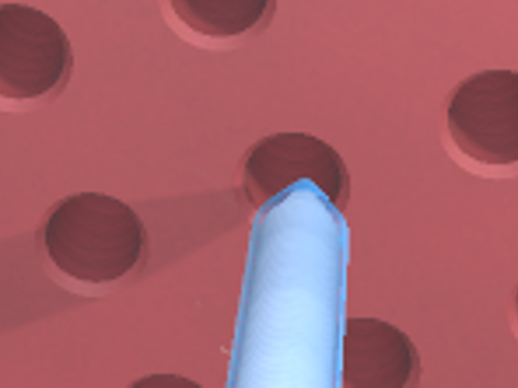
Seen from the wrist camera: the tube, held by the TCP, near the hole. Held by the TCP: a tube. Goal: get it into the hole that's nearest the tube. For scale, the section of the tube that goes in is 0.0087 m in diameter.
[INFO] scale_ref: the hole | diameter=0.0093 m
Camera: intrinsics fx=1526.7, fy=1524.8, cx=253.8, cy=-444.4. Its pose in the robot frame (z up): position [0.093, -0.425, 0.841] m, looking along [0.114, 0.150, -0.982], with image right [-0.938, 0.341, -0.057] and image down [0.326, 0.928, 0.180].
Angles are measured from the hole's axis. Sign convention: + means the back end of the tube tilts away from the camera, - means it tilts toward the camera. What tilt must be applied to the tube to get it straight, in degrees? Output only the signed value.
+3

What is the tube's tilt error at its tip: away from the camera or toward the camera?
The tip is off by 3° away from the camera.

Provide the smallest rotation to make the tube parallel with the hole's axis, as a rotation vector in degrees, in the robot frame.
[-4, -1, 0]

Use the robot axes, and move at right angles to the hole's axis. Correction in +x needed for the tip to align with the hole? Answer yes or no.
yes

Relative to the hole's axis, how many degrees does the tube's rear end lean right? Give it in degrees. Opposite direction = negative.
-2

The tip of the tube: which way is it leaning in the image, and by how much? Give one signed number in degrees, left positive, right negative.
-2°

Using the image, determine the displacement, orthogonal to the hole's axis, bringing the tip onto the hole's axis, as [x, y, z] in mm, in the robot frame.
[1.4, 0.0, 0.0]
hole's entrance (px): x=291, y=185
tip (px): x=304, y=189
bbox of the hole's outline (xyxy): [242, 141, 340, 230]
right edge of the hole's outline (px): x=340, y=189
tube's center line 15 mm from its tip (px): x=294, y=283
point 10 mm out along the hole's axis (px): x=288, y=252
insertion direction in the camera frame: [0.06, -0.18, 0.98]
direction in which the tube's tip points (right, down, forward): [0.09, -0.12, 0.99]
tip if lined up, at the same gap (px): x=291, y=193
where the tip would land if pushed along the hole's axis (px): x=305, y=181
